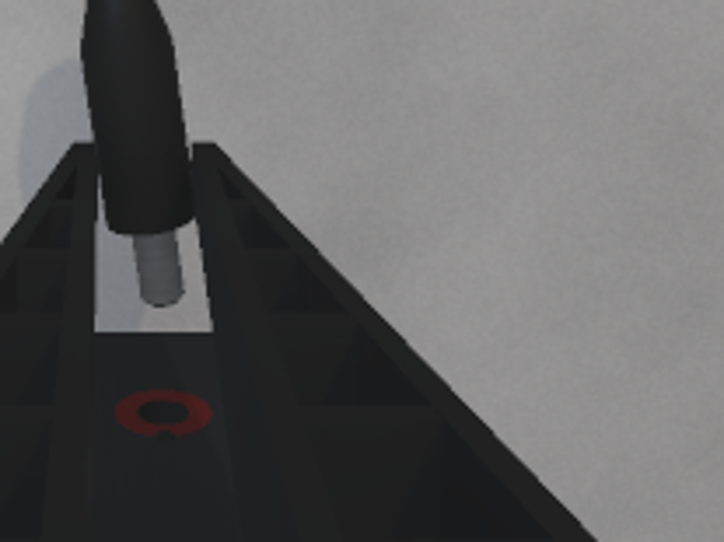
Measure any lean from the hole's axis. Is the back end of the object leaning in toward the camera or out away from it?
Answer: toward
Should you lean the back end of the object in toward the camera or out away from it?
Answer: away
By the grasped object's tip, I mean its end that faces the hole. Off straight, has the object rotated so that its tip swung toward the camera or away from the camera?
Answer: Away from the camera
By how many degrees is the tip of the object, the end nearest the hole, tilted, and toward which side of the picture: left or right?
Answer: 8° to the right
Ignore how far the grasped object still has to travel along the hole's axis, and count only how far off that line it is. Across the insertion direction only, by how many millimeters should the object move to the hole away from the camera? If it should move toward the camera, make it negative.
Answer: -17.3 mm
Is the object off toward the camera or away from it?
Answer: away
